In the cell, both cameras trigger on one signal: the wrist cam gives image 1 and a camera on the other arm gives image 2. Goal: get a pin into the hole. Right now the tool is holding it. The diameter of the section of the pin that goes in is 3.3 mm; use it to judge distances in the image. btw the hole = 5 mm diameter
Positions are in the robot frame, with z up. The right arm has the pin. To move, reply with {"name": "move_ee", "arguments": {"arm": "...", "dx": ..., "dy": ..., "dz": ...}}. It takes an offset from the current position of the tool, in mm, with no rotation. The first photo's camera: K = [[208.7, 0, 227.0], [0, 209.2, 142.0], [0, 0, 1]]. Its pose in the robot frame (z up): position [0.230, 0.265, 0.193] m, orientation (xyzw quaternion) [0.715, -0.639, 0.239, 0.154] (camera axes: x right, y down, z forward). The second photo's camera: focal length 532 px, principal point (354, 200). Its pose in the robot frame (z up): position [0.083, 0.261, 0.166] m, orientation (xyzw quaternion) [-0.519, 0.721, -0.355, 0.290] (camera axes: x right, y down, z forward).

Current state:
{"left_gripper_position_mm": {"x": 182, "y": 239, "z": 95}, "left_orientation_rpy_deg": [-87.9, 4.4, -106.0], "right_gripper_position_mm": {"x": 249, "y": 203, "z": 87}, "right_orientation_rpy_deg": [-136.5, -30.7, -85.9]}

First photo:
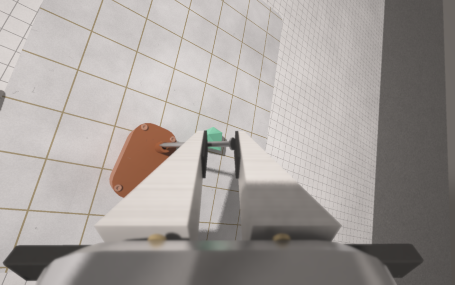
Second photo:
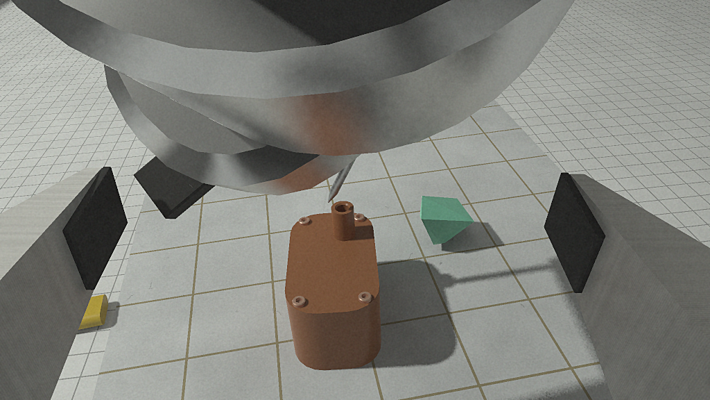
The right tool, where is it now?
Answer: {"x": 249, "y": 203, "z": 87}

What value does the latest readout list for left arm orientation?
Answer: [-87.9, 4.4, -106.0]

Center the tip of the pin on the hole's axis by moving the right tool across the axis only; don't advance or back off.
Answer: {"name": "move_ee", "arguments": {"arm": "right", "dx": 0, "dy": -5, "dz": 0}}
